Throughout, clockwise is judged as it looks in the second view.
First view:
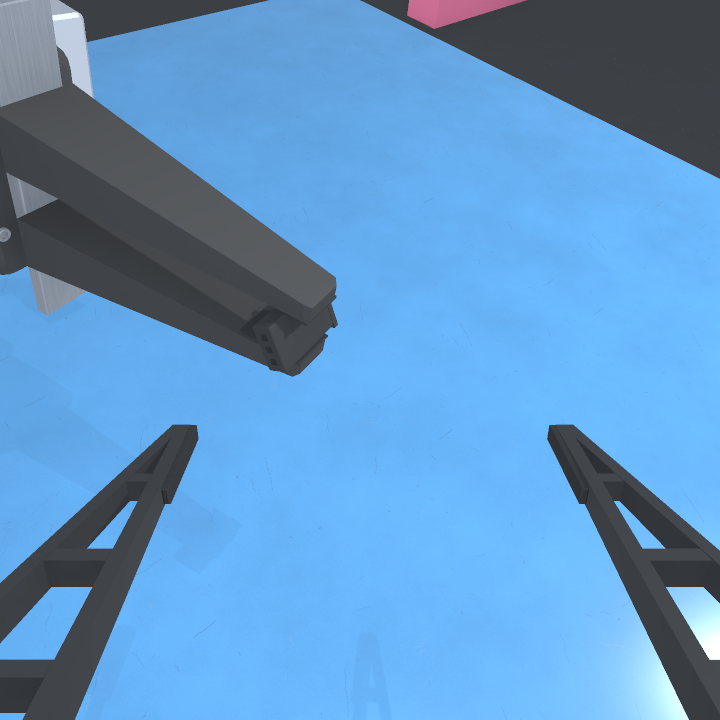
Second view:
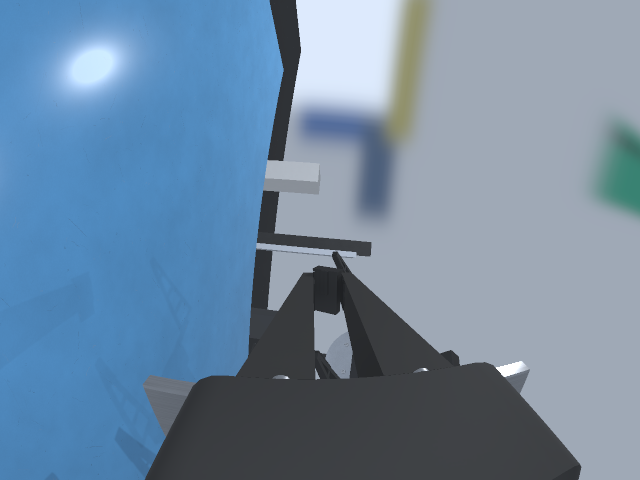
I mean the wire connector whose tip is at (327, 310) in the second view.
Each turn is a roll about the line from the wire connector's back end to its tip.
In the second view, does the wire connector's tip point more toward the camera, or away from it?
away
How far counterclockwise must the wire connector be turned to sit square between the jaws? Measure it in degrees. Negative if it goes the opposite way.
30
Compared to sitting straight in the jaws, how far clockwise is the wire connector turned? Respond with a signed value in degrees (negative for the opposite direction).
30
